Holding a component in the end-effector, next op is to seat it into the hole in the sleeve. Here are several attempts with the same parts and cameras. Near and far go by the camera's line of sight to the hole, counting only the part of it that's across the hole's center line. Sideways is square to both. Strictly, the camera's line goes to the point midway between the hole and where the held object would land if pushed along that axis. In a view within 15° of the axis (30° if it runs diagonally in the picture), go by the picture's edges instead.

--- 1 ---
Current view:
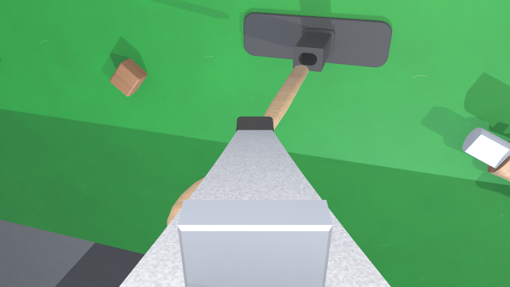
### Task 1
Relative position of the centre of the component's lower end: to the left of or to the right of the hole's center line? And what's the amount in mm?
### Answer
0.0 mm
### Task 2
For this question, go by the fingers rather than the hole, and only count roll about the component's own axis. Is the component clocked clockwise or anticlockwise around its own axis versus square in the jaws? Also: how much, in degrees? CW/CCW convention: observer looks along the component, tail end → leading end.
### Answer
0°
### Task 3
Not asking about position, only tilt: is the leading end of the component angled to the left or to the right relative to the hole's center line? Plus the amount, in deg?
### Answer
0°
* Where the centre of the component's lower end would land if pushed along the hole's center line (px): (307, 59)
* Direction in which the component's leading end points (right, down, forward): [0.29, -0.48, 0.83]

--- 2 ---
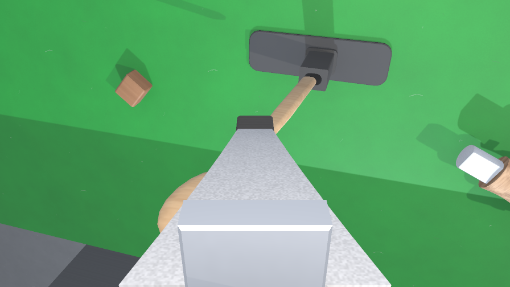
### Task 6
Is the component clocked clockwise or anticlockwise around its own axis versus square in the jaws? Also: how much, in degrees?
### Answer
0°
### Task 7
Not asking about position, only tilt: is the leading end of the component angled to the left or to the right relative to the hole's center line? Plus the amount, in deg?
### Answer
Right, 5°
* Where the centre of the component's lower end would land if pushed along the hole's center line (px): (316, 66)
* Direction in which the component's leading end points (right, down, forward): [0.35, -0.42, 0.84]

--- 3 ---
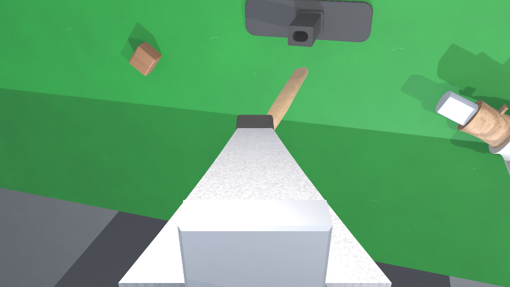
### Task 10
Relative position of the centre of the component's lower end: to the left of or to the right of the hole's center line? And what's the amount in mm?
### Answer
Right, 12.4 mm
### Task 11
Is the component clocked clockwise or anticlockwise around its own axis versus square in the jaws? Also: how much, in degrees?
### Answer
Anticlockwise, 20°
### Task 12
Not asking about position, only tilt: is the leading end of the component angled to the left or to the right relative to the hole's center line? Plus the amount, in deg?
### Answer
Right, 1°
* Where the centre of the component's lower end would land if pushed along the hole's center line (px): (320, 35)
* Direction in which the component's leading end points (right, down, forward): [0.29, -0.48, 0.83]

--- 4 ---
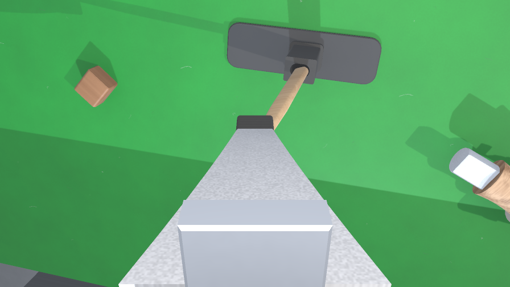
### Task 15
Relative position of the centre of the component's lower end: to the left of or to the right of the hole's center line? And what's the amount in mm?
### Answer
Right, 1.2 mm
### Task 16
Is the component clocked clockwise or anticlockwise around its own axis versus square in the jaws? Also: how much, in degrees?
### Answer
Anticlockwise, 17°
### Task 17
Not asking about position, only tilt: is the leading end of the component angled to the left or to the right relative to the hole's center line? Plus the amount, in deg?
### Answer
Right, 4°
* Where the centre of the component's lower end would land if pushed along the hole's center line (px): (302, 69)
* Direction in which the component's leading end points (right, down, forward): [0.29, -0.48, 0.83]

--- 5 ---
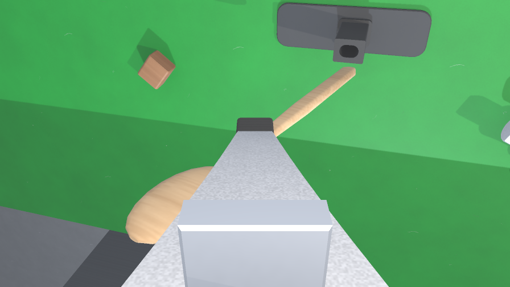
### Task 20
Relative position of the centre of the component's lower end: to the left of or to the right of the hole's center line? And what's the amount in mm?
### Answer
Right, 4.0 mm
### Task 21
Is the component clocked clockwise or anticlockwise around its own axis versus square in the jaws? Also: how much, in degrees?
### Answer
Anticlockwise, 3°
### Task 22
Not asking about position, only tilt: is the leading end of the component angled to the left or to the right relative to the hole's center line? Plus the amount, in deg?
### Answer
Right, 18°
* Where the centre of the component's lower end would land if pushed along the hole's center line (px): (355, 52)
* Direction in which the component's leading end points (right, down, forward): [0.57, -0.44, 0.69]

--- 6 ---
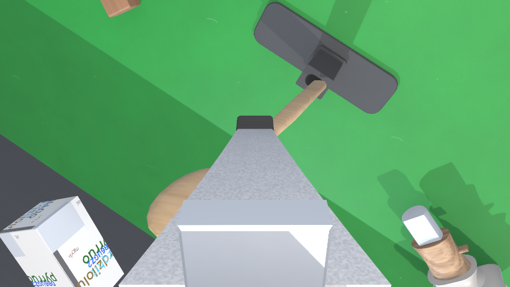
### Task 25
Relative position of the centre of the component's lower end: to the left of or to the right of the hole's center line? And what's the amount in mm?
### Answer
Right, 4.8 mm
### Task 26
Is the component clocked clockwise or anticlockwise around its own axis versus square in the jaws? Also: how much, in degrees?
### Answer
0°
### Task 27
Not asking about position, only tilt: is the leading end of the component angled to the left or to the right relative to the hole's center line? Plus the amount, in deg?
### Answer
Right, 4°
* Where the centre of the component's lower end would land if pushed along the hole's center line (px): (322, 81)
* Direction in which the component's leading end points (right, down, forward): [0.41, -0.39, 0.82]

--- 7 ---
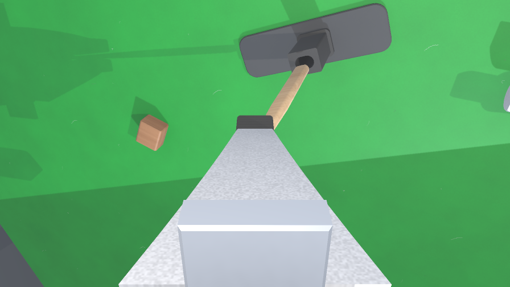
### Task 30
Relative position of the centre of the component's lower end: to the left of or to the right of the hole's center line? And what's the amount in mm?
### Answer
Right, 0.6 mm
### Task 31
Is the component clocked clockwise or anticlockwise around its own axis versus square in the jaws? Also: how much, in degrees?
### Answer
Anticlockwise, 18°
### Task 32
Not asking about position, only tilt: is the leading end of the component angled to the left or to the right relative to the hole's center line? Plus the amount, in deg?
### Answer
0°
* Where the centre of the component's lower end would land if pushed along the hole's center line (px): (305, 63)
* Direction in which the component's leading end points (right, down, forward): [0.30, -0.49, 0.82]

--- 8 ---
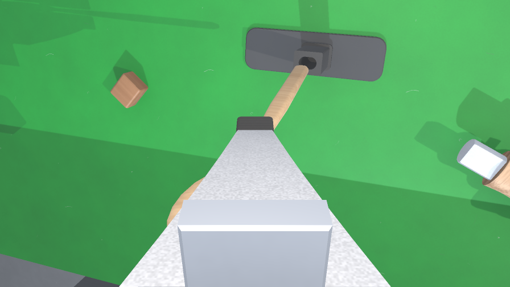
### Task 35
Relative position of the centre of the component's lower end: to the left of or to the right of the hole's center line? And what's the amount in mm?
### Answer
Right, 1.5 mm
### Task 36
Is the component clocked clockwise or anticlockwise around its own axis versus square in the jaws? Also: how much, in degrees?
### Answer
0°
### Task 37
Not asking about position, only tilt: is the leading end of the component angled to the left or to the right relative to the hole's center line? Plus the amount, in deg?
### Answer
Right, 1°
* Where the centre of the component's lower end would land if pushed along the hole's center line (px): (309, 62)
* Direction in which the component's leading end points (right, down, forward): [0.29, -0.48, 0.83]
